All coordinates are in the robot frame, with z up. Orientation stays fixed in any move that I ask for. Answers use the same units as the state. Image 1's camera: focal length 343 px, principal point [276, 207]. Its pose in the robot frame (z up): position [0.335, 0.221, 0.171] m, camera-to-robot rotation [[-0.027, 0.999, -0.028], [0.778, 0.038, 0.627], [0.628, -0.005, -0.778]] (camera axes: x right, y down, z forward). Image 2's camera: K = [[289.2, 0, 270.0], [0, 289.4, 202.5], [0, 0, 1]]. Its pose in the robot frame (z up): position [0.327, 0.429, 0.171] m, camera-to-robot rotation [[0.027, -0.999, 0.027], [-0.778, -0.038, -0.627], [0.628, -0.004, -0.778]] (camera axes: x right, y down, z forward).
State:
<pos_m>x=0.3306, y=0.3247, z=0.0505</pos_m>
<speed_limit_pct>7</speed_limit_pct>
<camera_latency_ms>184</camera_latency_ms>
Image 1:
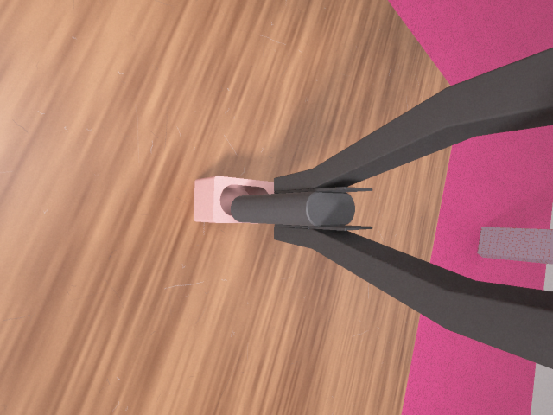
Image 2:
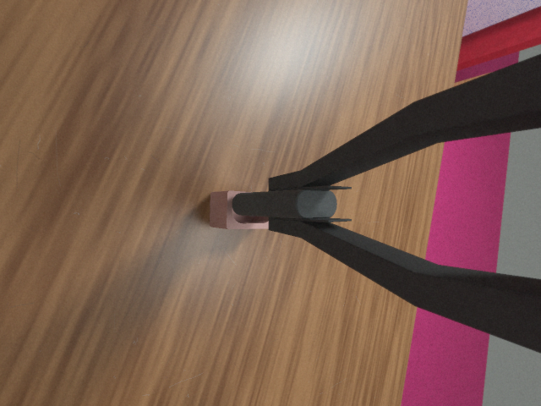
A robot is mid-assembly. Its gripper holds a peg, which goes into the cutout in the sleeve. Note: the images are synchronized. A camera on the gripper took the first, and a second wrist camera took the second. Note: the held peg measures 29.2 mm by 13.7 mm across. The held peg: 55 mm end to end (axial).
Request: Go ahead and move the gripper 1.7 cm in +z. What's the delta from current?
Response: x=0.0000, y=0.0000, z=0.0170
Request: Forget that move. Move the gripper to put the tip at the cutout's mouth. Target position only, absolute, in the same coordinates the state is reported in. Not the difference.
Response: x=0.3266, y=0.3215, z=0.0483
